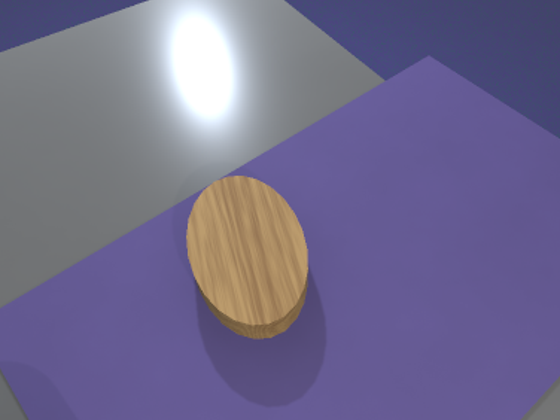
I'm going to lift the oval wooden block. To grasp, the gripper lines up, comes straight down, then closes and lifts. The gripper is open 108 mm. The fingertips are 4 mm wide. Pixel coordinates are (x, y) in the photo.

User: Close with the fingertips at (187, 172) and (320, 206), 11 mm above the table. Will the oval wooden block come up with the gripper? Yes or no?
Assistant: No
